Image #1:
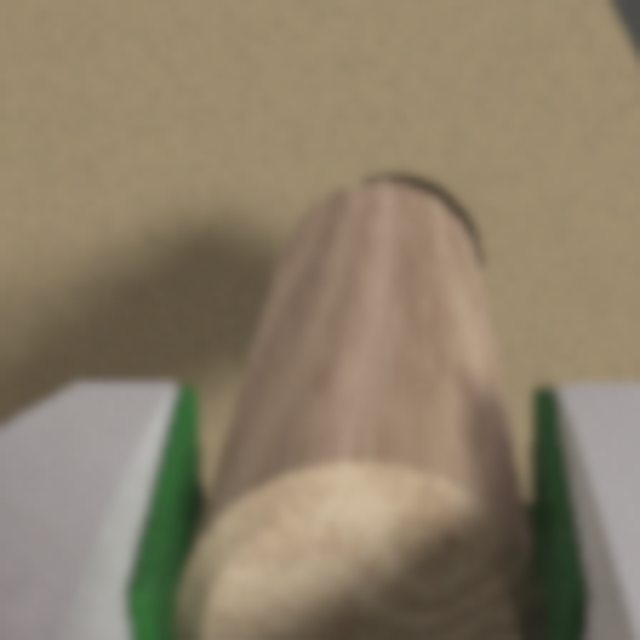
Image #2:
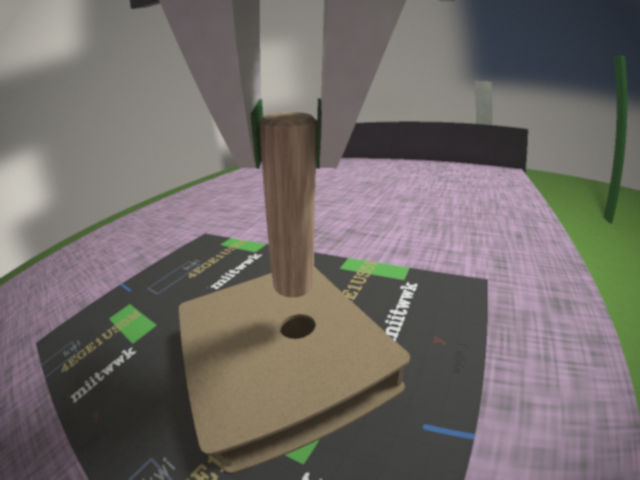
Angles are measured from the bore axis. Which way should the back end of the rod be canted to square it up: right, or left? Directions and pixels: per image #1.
It should be canted left.
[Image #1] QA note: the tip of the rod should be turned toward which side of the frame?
Right
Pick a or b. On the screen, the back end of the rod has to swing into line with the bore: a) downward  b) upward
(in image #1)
b
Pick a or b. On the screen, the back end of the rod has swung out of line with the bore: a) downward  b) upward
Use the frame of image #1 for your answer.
a
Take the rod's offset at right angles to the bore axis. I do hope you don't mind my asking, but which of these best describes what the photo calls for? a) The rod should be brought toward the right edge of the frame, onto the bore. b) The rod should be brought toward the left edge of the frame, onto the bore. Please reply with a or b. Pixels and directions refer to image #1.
b
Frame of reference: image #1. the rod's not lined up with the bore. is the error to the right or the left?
to the right
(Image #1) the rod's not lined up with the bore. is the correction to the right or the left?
to the left
